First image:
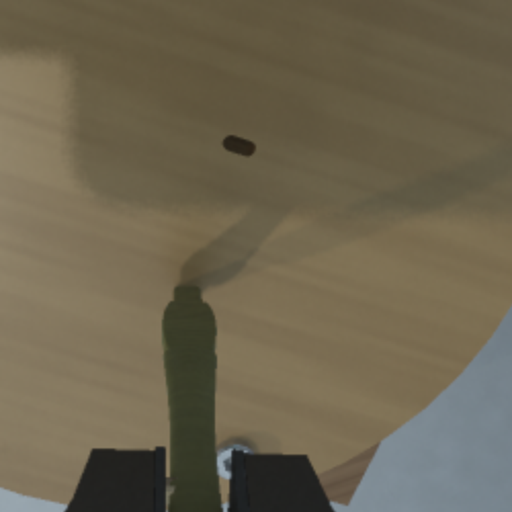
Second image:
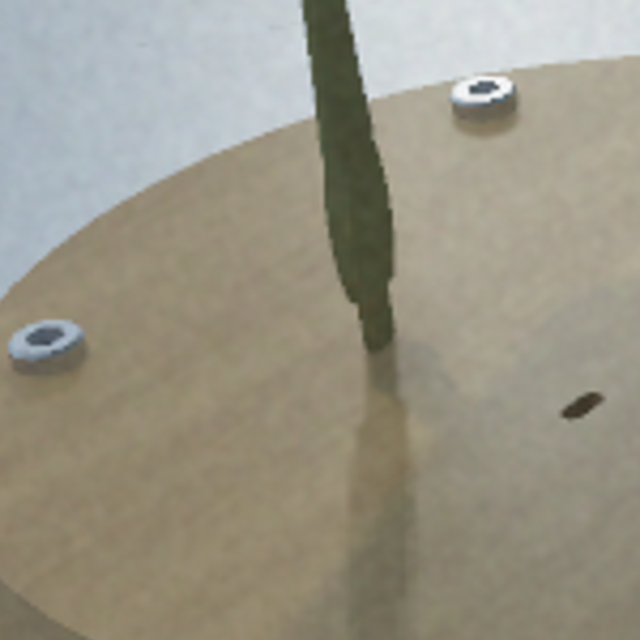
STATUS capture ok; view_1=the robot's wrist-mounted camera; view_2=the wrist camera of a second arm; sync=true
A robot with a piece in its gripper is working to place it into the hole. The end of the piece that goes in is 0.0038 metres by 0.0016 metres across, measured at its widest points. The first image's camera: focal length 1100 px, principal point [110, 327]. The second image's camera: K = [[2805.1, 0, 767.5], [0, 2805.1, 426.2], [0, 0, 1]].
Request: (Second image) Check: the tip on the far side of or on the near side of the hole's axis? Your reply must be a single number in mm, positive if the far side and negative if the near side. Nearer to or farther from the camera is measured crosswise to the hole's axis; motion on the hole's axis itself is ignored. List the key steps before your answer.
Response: The second image: tip at [380, 342], hole at [582, 405]
The first image: tip at [187, 291], hole at [239, 145]
Let g be the gap along the axis, d the offset away from the second image's camera, and s the offset to the right in the second image
s ≈ -14.9 mm
In the second image it looks 7.1 mm out along the axis: 0.86 g + 0.5 d + 0.02 s = 7.1
In the first image it looks -10.0 mm across the axis (right is positive): -0.96 d - 0.27 s = -10.0
Solving: g = 0.1 mm, d = 14.6 mm
Answer: +14.6
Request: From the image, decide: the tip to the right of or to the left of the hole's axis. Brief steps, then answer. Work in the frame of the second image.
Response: Tip at [380, 342], hole at [582, 405]
Gap along the axis ≈ 0.1 mm
Pushed straight in, it lands at [380, 343]
Its miss has a component of 190.5 px left
Scale that way ≈ 12.8 px/mm
Offset = 190.5 / 12.8 = 14.9 mm
Answer: Left
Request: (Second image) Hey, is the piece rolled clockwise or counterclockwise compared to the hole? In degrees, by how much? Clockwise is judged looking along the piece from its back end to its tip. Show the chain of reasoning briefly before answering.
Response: Across its tip, its midline runs from [371, 341] to [389, 343]
Matched to the hole, that would run from [373, 339] to [387, 344]
So it's rolled about 17° counterclockwise
Answer: Counterclockwise, 17 deg
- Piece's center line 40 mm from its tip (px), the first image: [194, 467]
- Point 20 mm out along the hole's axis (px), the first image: [250, 206]
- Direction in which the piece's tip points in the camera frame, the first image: [0.05, -0.47, 0.88]
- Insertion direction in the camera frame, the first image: [0.05, -0.47, 0.88]
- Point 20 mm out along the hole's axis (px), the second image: [553, 170]
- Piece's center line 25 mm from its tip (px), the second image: [332, 55]
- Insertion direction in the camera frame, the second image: [0.07, 0.85, 0.52]
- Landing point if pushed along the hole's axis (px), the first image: [187, 290]
